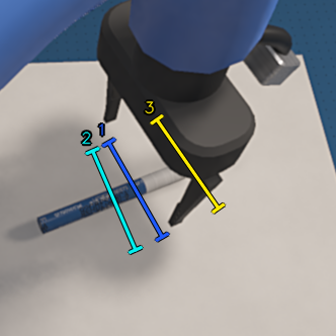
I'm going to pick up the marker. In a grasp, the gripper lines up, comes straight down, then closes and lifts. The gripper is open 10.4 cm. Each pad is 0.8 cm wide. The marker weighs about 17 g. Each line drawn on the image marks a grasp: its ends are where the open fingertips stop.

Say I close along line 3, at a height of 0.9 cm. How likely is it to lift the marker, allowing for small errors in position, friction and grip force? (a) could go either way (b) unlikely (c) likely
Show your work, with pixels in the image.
Open fingertips: (156, 119) and (218, 208)
Way in: clear.
Between the pads: nothing. They close 0.4 cm to the side of it.
Answer: b
